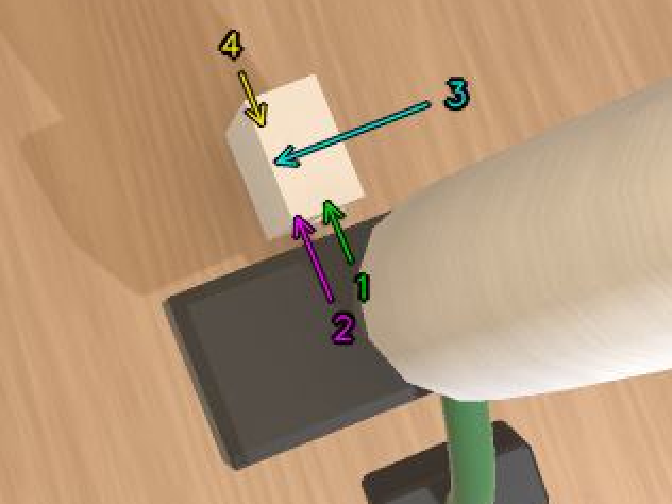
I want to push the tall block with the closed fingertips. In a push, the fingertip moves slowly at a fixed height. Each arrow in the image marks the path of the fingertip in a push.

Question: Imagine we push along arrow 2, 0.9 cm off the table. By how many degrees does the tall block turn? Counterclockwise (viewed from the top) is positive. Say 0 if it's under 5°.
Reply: 0

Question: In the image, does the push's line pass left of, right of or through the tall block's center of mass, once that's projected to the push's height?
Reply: Through it

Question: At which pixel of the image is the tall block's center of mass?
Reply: (290, 162)

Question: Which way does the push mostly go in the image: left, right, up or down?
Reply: up

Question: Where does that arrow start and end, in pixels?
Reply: From (331, 300) to (297, 218)
